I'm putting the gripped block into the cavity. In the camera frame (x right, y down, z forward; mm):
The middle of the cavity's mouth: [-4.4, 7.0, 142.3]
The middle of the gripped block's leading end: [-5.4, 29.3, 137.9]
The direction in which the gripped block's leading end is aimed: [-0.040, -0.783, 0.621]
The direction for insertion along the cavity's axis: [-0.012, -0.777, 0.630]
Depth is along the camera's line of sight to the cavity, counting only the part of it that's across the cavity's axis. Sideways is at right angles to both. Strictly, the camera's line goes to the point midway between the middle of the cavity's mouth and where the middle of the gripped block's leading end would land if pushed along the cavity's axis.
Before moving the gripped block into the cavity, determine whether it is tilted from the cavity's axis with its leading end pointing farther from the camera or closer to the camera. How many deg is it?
Closer, 1°
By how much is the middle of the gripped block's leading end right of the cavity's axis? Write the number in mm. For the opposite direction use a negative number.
-0.8
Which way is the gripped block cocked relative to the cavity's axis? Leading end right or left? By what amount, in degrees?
Left, 2°
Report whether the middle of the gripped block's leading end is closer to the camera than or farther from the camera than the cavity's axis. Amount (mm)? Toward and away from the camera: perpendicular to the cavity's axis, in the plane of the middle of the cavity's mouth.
Farther, 10.7 mm
